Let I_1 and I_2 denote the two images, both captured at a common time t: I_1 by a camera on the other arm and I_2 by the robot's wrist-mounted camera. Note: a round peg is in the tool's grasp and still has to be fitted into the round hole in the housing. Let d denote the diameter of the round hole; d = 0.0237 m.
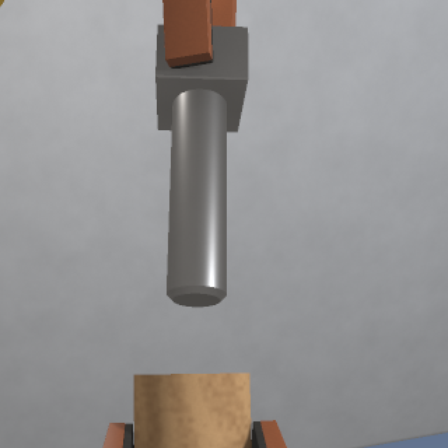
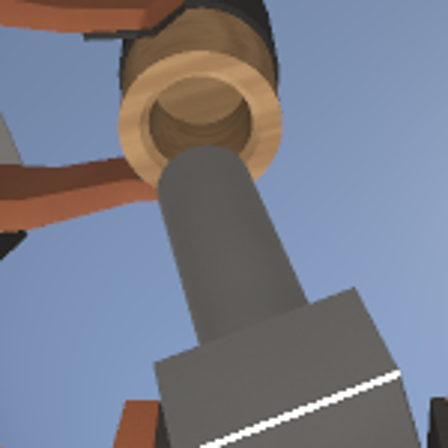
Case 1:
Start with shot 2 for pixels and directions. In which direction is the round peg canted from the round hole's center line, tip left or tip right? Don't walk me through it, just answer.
left
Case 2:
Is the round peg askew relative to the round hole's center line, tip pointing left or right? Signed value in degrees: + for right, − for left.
-9
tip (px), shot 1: (196, 300)
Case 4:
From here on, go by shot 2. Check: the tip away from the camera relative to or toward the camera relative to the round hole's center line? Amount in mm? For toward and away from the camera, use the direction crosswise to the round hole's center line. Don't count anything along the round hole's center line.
2.0 mm away
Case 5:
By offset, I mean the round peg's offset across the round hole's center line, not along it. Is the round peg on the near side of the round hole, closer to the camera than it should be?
No
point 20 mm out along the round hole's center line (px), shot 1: (190, 312)
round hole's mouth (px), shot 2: (200, 127)
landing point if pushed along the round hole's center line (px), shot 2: (201, 135)
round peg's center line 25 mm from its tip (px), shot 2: (224, 243)
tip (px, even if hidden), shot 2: (202, 184)
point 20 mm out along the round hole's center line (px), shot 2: (202, 167)
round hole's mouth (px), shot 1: (191, 373)
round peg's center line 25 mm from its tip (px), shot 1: (197, 230)
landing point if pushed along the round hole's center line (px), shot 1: (197, 373)
